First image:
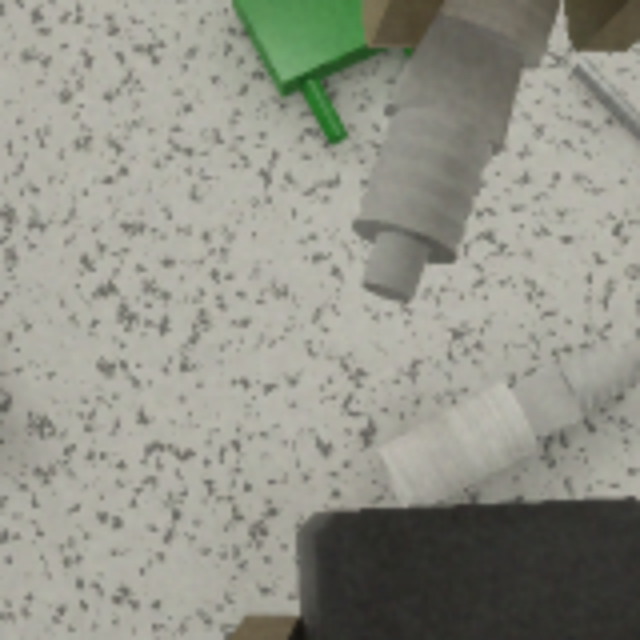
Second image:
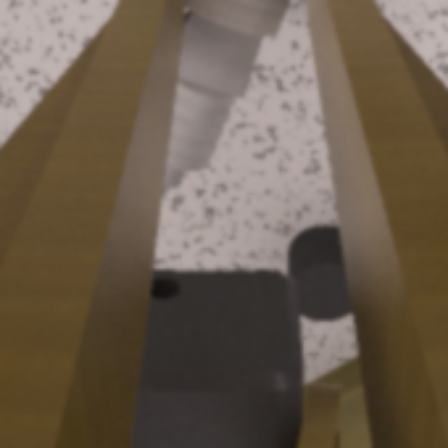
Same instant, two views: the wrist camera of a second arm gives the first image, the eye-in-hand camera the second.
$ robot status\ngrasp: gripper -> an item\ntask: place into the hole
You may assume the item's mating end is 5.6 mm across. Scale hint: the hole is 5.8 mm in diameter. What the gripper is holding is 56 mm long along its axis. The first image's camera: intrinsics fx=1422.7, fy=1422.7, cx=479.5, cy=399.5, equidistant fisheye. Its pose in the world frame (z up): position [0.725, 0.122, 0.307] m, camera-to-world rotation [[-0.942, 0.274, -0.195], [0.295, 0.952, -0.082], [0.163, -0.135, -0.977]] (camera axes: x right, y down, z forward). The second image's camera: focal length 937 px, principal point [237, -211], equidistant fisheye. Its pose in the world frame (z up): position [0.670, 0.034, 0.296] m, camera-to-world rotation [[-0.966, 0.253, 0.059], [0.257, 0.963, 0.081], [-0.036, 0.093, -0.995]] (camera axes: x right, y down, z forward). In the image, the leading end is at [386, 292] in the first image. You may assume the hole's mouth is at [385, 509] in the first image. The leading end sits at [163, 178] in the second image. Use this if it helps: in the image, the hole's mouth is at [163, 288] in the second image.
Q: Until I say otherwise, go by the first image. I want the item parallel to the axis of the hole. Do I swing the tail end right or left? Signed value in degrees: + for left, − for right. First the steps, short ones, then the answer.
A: Leading end at [386, 292]
30 mm back along its center line: [478, 29]
If it were straight, that would be at [376, 7]
The difference has a component of 102.0 px right
At about 9.63 px/mm, that's 102.0 / 9.63 = 10.6 mm
Its tail end leans asin(10.6 / 30) = 21° that way, so its leading end points left
Answer: 21
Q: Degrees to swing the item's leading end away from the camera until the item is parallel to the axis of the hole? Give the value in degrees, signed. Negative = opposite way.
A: 4
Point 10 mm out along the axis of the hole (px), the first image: [381, 407]
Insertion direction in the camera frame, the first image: [0.05, 1.00, -0.08]
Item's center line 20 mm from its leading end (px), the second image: [208, 68]
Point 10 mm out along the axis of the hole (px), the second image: [160, 239]
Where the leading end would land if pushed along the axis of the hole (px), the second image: [169, 286]
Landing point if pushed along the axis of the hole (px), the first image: [395, 509]
